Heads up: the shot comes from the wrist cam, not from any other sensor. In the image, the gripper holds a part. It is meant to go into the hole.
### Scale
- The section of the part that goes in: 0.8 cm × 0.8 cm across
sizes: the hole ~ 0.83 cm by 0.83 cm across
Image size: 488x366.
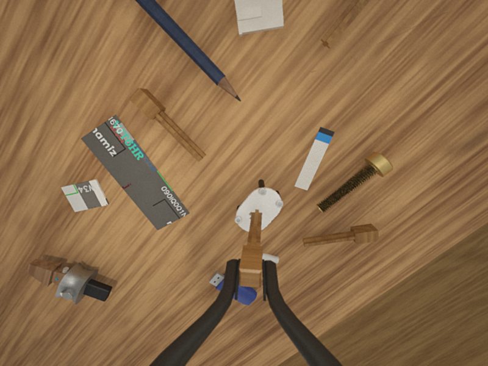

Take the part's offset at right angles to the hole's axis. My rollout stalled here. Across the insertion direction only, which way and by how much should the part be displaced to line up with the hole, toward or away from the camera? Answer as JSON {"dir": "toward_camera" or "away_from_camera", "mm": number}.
{"dir": "away_from_camera", "mm": 3.1}

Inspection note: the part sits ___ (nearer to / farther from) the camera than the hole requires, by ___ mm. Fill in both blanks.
Nearer to, 3.1 mm

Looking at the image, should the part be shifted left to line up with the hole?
Yes

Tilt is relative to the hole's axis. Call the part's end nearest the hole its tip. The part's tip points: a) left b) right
b
